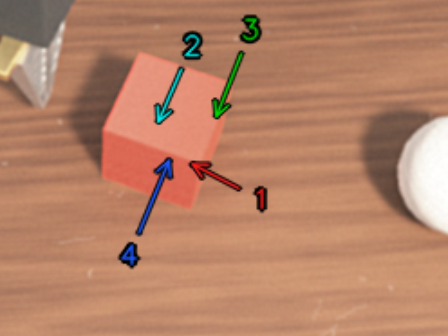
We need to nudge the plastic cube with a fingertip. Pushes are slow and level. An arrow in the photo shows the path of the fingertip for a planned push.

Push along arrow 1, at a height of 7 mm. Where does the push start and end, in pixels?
From (239, 188) to (192, 164)

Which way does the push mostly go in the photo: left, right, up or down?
left

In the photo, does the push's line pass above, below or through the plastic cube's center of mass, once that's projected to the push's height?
Through it

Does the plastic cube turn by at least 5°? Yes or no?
No
